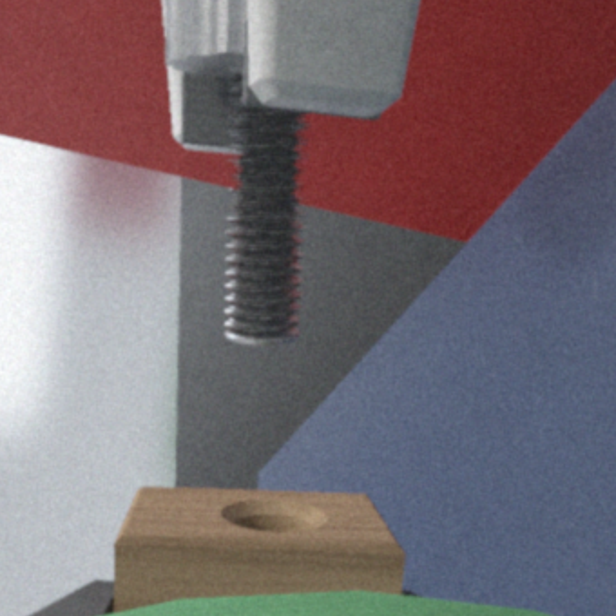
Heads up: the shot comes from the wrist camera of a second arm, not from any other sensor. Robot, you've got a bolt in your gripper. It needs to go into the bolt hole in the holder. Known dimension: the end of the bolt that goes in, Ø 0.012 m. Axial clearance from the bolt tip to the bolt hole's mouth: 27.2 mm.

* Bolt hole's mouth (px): (274, 514)
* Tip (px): (261, 337)
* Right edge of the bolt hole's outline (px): (315, 516)
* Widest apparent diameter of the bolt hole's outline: 82 px
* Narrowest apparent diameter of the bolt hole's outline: 25 px
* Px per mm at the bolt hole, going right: 6.2
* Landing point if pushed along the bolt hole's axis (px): (253, 504)
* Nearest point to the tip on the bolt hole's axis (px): (283, 341)
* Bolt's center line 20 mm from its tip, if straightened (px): (268, 200)

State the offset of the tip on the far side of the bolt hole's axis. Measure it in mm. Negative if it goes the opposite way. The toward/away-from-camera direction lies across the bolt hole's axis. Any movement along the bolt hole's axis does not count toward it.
5.4

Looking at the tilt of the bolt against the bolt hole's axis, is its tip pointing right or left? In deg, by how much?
1 deg right

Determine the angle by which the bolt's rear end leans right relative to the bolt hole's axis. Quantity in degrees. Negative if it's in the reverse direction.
-1

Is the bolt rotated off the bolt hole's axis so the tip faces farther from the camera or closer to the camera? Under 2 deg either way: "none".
Farther

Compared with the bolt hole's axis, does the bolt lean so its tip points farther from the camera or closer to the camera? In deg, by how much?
7 deg farther
